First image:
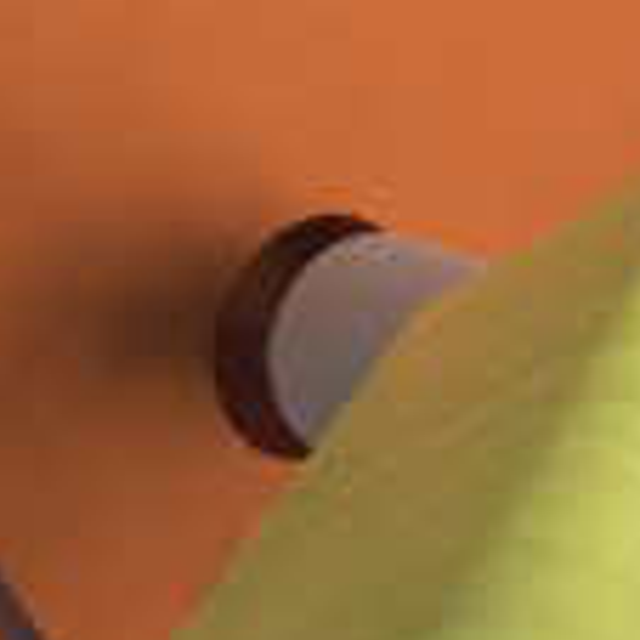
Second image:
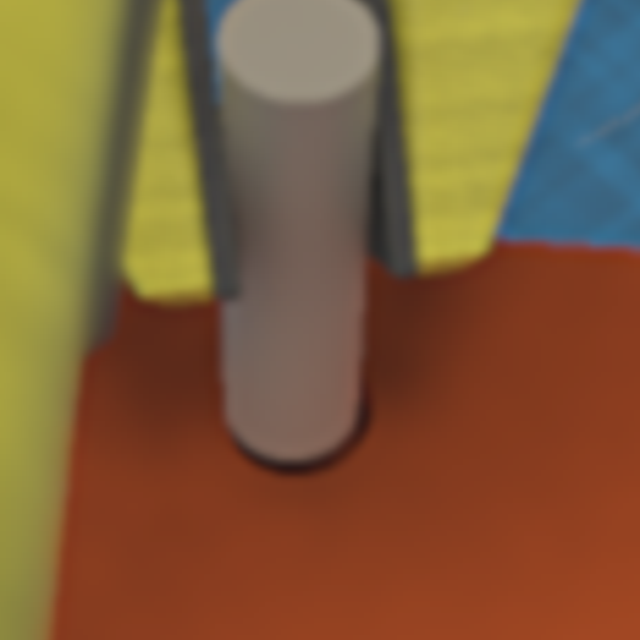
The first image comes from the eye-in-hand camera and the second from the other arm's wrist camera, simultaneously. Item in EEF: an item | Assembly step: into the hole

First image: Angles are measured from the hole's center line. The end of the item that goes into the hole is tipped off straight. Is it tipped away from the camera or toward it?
away
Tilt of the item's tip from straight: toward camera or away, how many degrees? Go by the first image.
Away, 7°
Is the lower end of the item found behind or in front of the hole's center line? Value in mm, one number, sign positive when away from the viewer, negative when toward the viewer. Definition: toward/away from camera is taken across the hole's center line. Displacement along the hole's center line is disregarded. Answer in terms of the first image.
0.5
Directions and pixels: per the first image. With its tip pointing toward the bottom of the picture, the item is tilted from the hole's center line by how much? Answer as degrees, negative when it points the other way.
2
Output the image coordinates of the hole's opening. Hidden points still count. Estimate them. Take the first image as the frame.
[317, 338]
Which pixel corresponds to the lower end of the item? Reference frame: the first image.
[370, 347]
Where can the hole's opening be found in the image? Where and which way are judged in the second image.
[300, 413]
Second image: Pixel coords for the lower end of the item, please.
[291, 404]
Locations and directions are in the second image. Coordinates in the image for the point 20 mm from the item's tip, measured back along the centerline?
[295, 212]
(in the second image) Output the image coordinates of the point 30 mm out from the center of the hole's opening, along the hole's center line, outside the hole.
[234, 125]
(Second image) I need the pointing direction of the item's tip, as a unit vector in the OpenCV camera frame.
[-0.10, 0.53, 0.84]
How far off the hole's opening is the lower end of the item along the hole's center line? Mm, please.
2.2 mm
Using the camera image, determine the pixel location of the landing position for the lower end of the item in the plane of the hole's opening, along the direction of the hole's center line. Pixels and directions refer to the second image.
[295, 421]
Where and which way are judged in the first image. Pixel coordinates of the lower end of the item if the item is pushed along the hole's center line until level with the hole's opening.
[332, 331]
